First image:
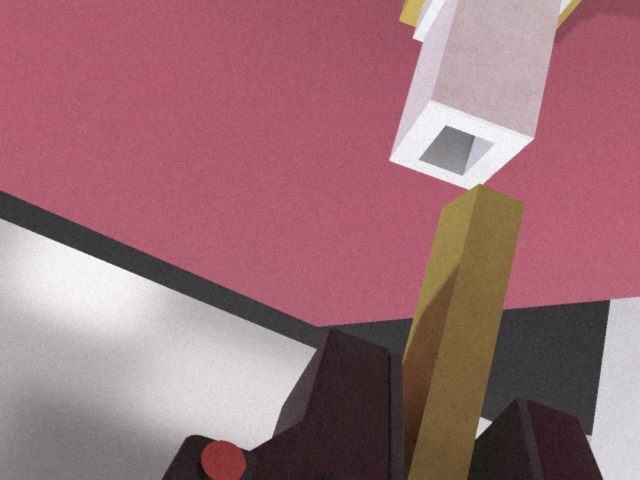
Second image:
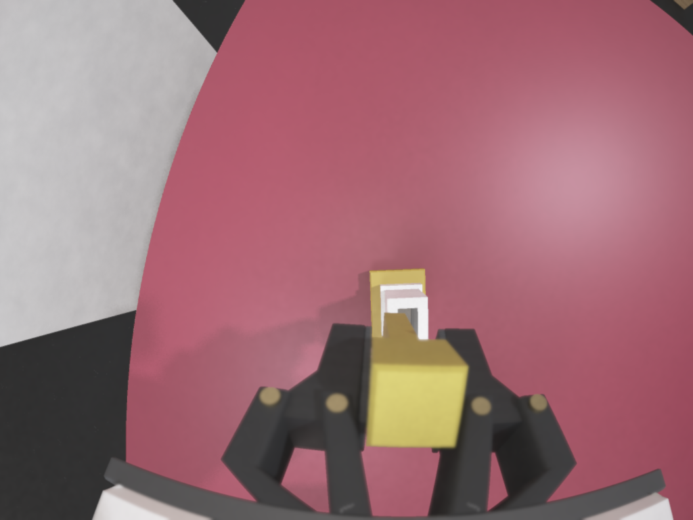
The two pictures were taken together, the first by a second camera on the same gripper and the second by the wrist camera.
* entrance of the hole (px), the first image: [454, 152]
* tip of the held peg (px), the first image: [481, 205]
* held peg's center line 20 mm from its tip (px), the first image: [455, 317]
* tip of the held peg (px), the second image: [393, 328]
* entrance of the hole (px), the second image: [408, 323]
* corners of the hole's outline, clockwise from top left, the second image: [397, 308], [418, 307], [418, 338], [397, 339]
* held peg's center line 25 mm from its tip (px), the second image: [398, 345]
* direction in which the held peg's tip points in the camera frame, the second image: [0.07, -0.02, 1.00]
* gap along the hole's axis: 8 mm
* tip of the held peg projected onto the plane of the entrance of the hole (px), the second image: [392, 324]
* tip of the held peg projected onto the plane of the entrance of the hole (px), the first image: [490, 165]
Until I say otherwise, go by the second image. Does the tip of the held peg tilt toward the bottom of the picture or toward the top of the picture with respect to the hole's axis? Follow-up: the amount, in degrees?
down, 1.0 degrees
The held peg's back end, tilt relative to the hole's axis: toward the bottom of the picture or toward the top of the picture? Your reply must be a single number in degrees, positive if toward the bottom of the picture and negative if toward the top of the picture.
-1.0
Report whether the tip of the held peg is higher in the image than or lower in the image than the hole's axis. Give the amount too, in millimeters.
0 mm
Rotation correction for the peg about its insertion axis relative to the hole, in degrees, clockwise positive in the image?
-5.1
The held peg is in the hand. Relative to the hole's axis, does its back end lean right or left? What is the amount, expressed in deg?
right, 0.3 degrees
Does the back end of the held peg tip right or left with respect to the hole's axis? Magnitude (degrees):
right, 0.3 degrees
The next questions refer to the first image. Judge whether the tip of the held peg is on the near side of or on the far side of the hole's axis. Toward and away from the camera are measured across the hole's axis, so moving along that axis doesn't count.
far side
